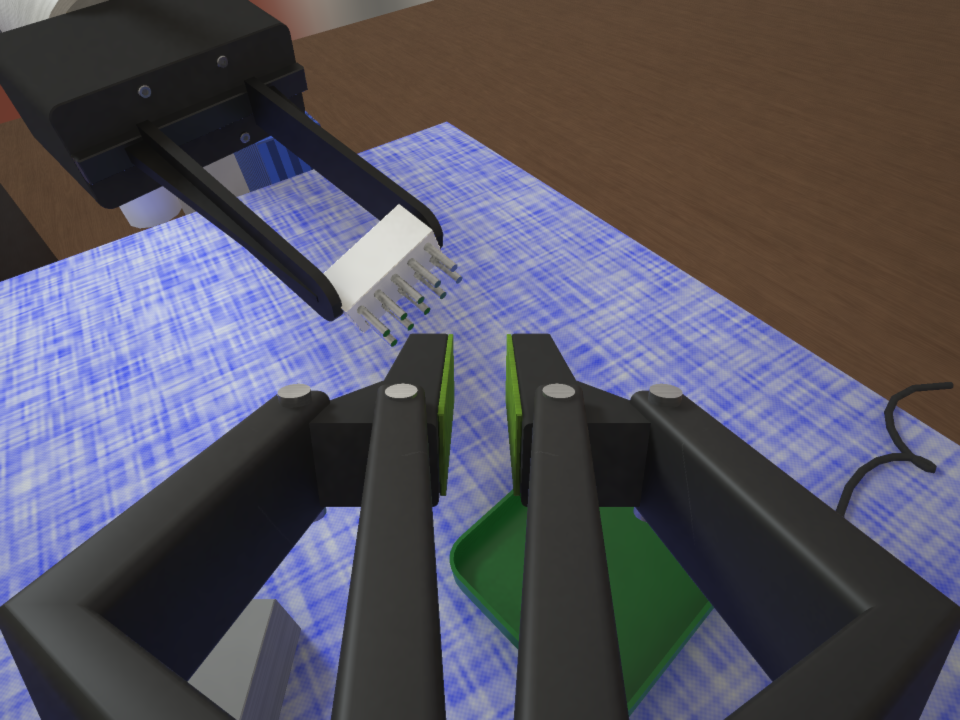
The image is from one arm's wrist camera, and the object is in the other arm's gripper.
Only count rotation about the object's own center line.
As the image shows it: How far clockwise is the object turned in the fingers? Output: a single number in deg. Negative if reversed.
-18
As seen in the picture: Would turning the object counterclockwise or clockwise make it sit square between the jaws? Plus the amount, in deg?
Clockwise, 18°
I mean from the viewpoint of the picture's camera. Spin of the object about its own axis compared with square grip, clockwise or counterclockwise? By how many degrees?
Counterclockwise, 18°
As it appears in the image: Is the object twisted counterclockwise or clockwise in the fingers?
Counterclockwise
